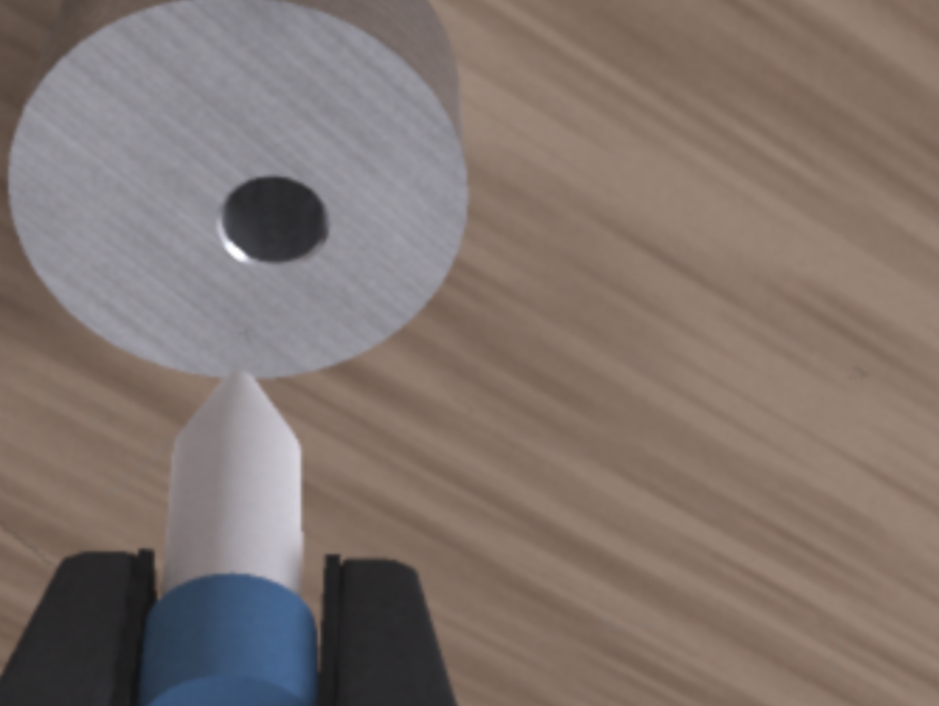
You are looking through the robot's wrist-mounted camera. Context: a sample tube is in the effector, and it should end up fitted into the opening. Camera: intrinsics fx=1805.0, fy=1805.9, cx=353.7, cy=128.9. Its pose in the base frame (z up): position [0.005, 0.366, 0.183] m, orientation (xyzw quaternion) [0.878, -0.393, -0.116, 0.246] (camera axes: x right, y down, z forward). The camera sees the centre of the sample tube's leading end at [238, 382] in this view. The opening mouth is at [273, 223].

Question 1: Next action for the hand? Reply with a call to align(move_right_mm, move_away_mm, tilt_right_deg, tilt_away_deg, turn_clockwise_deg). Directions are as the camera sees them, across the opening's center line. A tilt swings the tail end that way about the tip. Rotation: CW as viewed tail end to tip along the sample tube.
align(2.0, 7.9, -3, 0, 0)
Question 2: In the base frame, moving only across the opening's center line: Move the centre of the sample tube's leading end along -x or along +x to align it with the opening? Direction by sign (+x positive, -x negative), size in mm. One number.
-5.3
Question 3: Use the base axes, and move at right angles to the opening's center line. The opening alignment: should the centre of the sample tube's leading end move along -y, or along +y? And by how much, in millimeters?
-y, 6.2 mm
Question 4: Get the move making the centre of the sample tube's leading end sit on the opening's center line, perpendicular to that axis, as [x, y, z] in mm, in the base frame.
[-5.3, -6.2, 0.0]
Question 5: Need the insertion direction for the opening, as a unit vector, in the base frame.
[0.00, 0.00, -1.00]
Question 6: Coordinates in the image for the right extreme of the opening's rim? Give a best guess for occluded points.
[325, 227]
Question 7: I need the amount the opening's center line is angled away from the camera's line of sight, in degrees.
34.7 deg
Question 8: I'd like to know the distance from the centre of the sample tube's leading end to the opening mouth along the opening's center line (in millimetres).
36.7 mm
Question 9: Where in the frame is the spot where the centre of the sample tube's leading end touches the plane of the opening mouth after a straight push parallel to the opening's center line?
[261, 161]
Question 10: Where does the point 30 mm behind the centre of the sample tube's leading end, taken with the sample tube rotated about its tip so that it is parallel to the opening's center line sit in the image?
[212, 638]
